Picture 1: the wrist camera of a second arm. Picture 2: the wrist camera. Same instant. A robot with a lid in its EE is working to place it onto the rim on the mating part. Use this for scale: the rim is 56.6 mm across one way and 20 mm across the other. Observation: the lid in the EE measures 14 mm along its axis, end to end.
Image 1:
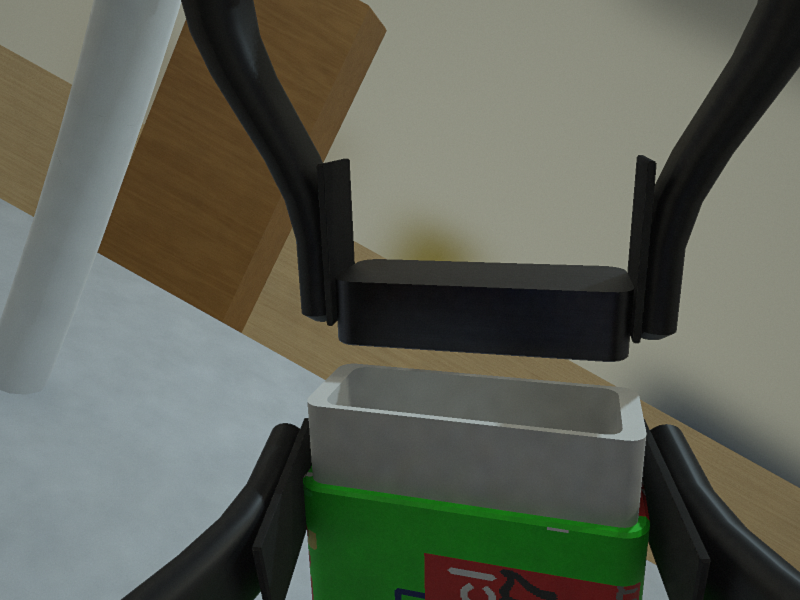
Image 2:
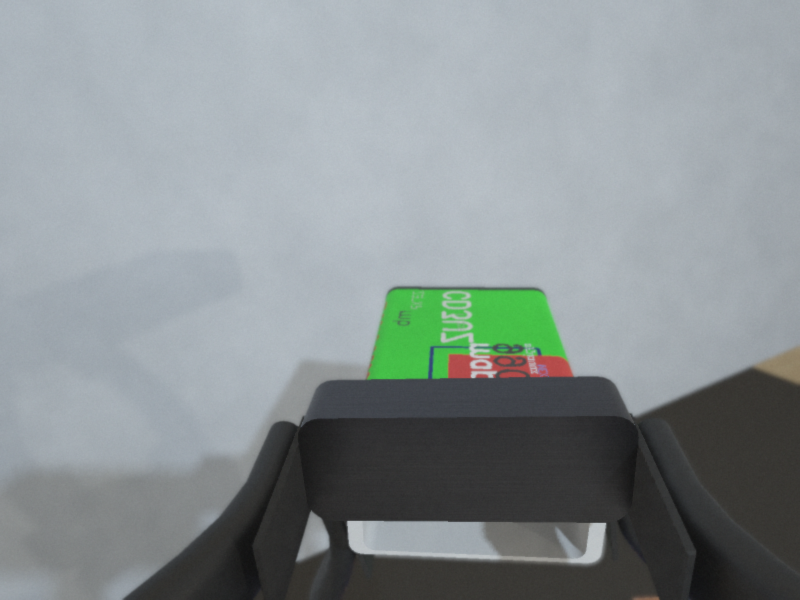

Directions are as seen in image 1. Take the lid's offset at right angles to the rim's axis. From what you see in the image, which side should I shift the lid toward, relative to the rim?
The left
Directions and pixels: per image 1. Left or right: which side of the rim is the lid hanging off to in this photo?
right
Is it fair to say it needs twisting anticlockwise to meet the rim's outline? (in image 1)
No
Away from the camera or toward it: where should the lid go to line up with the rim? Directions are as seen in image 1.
Toward it
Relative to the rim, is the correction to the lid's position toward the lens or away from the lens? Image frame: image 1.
Toward the lens
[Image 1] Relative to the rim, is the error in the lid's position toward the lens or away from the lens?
Away from the lens
